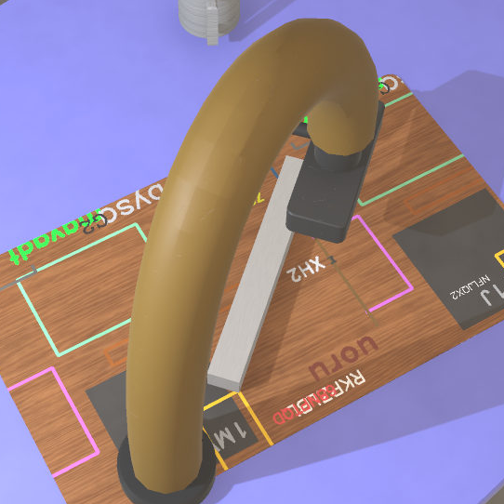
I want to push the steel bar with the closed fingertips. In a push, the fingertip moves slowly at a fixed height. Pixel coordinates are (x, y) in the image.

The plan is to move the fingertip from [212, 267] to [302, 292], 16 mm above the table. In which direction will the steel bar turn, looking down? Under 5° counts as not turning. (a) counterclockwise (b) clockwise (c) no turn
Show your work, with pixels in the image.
In the image, it goes mostly right.
The center of mass is at [263, 268].
The push's line passes below the center of mass.
Pushing right, below the center of mass, turns it counterclockwise.
Answer: a
